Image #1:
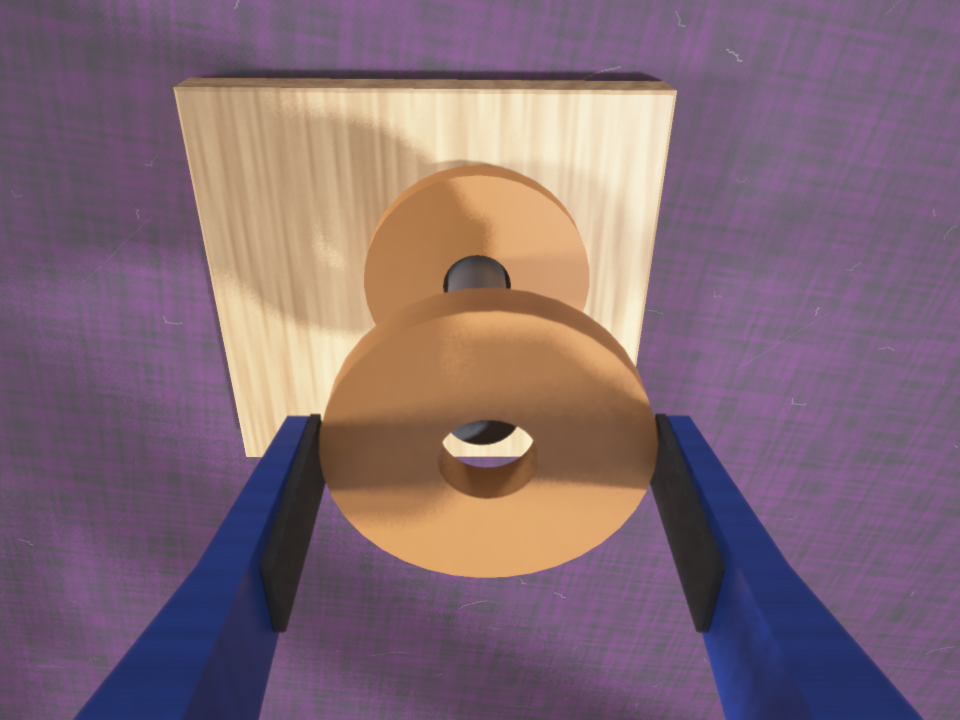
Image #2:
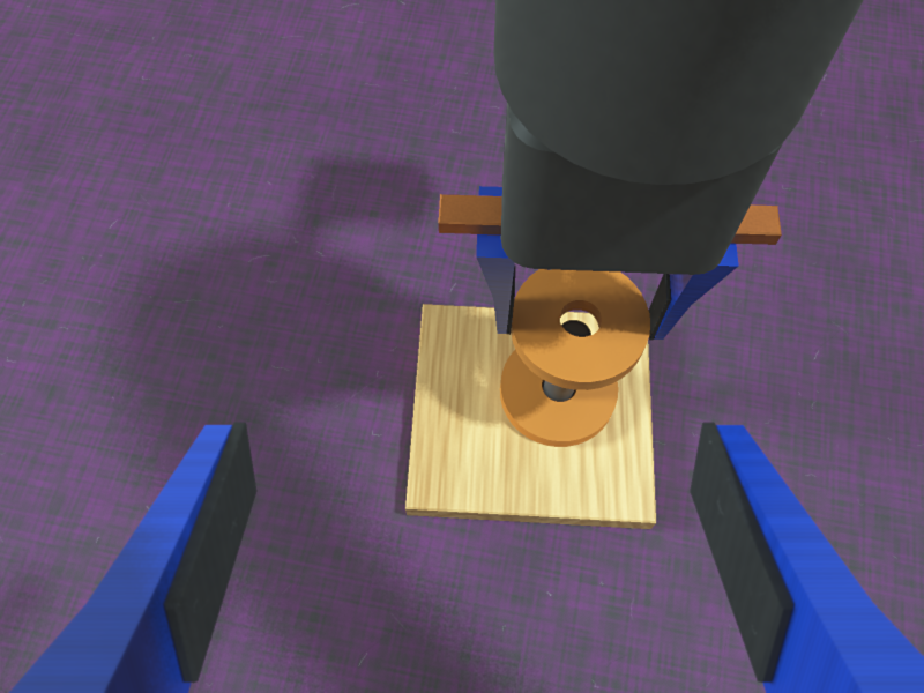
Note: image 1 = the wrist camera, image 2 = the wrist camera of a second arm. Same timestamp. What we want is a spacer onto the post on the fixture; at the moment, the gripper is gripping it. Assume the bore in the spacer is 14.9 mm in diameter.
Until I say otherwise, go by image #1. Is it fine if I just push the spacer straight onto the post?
Yes. It's lined up and straight, so guide it straight on.
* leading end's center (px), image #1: (487, 430)
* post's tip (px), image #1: (482, 414)
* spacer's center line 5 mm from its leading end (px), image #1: (487, 450)
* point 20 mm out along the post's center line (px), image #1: (485, 499)
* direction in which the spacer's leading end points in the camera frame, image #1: [0.00, -0.52, 0.86]
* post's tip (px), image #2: (574, 334)
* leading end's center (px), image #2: (578, 327)
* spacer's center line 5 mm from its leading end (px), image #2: (579, 321)
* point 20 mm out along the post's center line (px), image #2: (582, 309)
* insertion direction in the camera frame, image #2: [-0.01, 0.43, 0.90]
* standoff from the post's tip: 4.8 mm
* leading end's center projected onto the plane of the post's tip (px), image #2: (576, 333)
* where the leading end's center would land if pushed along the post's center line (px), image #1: (486, 412)
